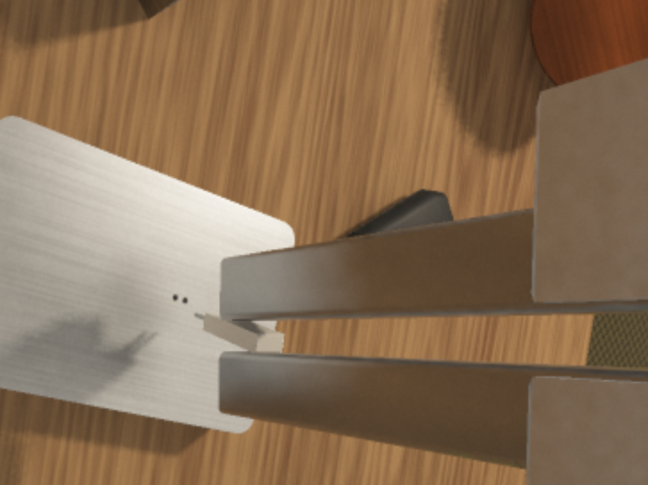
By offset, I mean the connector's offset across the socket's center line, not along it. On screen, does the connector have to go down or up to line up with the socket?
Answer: Up

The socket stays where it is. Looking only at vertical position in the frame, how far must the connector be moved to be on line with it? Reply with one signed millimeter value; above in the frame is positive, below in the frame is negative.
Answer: +3.1 mm

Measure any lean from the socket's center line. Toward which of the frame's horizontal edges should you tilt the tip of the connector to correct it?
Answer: Toward the bottom edge

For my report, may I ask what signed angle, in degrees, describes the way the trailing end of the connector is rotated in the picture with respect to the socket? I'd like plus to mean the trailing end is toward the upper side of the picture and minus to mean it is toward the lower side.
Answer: -10°

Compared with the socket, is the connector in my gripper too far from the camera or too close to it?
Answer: It's too far from the camera.
